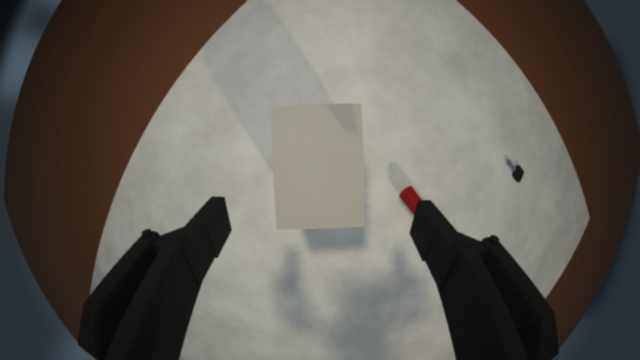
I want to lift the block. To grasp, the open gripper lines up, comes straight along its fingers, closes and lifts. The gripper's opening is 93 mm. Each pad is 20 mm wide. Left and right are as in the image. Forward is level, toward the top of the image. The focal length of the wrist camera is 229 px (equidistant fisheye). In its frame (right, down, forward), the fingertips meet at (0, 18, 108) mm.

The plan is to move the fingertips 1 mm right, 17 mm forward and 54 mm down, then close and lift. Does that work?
Yes

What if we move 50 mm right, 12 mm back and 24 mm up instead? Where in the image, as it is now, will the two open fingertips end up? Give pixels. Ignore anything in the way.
(329, 261) and (510, 245)

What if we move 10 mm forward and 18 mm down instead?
(239, 188) and (402, 191)

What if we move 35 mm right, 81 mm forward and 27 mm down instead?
(302, 70) and (444, 82)

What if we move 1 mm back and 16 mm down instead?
(239, 209) and (402, 212)

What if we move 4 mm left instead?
(221, 213) and (405, 217)

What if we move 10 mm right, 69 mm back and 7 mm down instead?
(262, 317) and (409, 316)

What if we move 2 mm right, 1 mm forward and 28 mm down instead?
(248, 201) and (398, 204)

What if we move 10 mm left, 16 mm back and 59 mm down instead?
(247, 216) and (369, 218)
